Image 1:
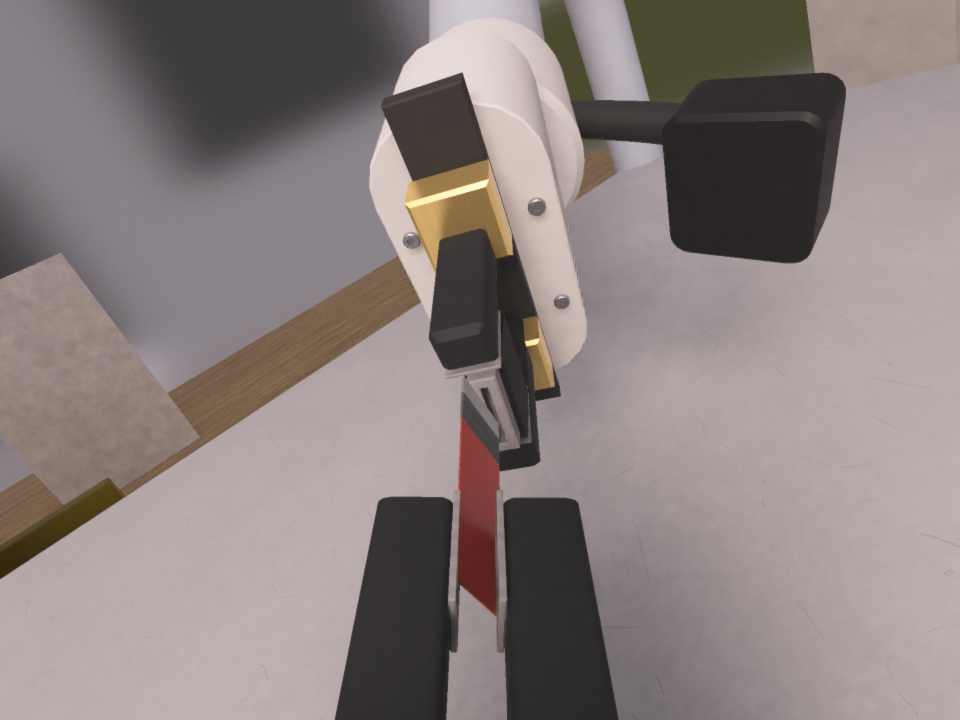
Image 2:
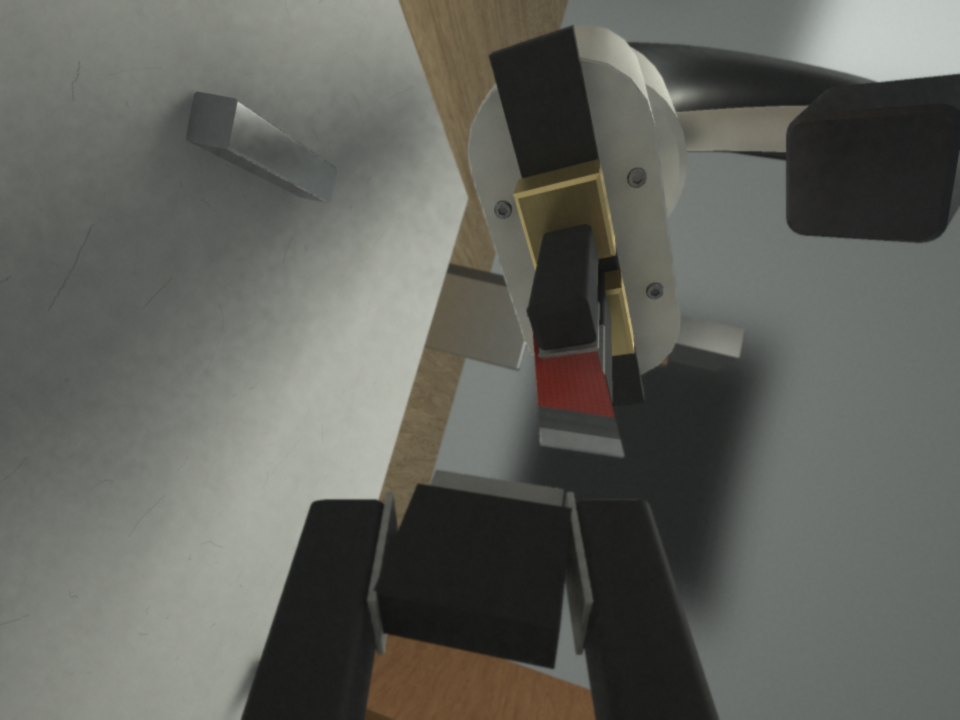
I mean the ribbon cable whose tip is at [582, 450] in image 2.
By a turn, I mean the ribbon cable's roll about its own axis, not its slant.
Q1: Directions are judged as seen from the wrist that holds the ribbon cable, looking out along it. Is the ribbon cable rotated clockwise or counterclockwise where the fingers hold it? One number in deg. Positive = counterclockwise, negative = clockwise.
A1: +27

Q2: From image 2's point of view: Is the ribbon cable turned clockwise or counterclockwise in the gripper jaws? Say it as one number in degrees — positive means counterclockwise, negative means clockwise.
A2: -27

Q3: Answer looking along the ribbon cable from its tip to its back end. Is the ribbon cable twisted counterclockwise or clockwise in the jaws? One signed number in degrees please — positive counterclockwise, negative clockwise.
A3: -27

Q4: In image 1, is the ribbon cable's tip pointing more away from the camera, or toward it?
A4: away

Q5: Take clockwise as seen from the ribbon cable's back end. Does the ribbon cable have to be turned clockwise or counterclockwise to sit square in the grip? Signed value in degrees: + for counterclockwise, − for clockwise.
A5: -27

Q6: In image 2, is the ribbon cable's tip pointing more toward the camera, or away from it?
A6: toward
